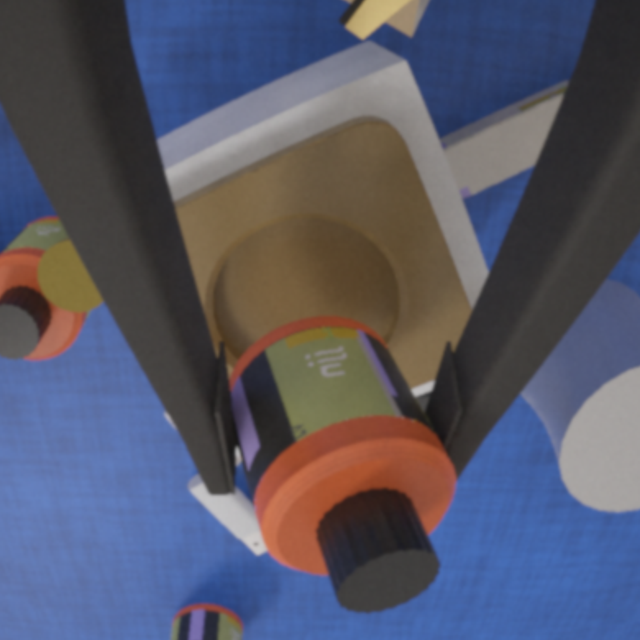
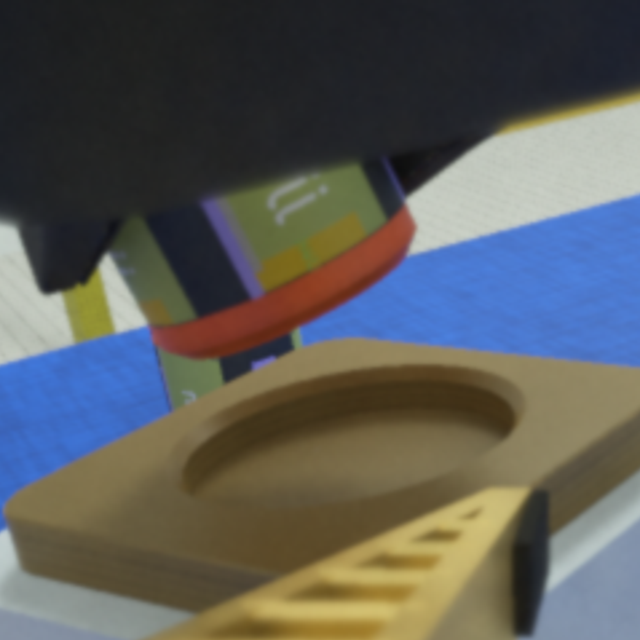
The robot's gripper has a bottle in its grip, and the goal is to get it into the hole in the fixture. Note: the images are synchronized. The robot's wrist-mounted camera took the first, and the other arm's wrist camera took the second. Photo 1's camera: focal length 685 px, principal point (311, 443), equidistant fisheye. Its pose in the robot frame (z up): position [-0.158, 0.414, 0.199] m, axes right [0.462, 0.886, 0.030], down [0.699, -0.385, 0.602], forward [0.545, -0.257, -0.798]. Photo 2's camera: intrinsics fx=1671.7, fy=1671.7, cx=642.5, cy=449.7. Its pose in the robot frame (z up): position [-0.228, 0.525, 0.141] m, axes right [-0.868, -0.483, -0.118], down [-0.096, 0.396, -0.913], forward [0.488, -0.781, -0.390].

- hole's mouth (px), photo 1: (306, 310)
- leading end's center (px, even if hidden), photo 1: (308, 380)
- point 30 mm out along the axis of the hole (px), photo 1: (311, 388)
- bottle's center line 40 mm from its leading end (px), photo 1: (373, 543)
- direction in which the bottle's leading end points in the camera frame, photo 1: [-0.26, -0.69, 0.67]
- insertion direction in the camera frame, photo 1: [-0.03, -0.60, 0.80]
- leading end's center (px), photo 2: (297, 298)
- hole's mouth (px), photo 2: (347, 429)
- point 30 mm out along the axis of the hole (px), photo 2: (297, 179)
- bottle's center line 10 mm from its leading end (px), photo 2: (257, 222)
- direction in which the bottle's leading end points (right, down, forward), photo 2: [0.38, 0.85, 0.36]
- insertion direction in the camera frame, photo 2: [0.12, 0.91, 0.39]
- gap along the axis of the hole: 14.4 mm
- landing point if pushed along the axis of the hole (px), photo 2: (321, 412)
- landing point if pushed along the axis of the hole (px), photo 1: (306, 344)
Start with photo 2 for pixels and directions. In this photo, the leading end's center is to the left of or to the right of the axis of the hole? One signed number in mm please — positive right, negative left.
-2.7
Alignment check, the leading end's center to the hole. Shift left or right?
right
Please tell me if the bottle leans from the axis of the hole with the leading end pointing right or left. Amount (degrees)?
right, 15°
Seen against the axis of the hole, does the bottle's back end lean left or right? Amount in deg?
left, 15°
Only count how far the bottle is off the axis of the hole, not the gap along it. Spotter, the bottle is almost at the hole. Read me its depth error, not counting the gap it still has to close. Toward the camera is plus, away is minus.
-7.6 mm
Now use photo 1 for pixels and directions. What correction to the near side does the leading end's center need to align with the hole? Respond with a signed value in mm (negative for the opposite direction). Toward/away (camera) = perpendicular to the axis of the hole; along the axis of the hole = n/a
8.1
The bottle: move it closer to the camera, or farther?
Closer
